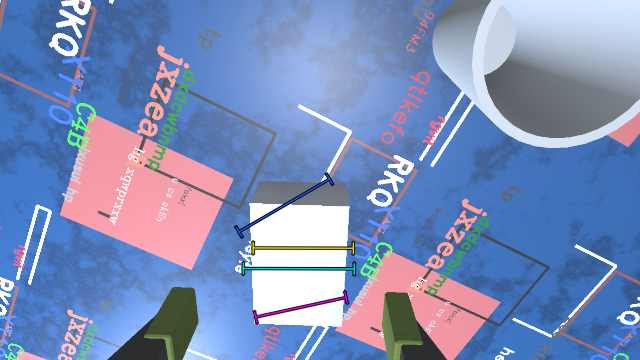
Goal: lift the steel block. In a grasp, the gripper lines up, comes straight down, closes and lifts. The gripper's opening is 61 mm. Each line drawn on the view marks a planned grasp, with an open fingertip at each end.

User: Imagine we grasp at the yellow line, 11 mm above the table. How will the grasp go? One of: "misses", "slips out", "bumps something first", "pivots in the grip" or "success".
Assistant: success

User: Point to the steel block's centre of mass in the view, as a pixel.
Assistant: (300, 253)
